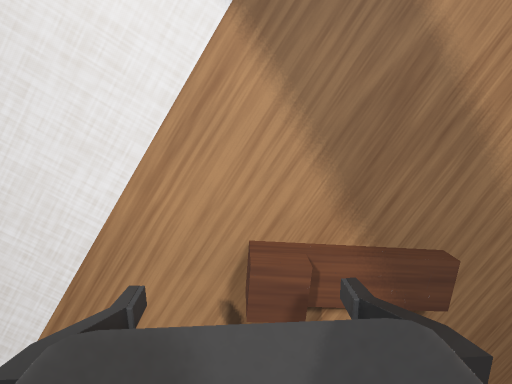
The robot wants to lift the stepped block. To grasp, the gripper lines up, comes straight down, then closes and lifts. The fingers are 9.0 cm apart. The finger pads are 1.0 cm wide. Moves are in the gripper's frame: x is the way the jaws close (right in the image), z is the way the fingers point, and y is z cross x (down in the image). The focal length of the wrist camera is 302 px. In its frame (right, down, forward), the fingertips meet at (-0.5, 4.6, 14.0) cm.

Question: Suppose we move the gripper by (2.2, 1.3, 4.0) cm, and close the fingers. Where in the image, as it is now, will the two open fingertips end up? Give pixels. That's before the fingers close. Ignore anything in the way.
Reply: (205, 275) and (352, 269)

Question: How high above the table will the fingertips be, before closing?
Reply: 2.9 cm

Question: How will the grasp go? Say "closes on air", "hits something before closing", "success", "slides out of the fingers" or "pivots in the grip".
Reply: success
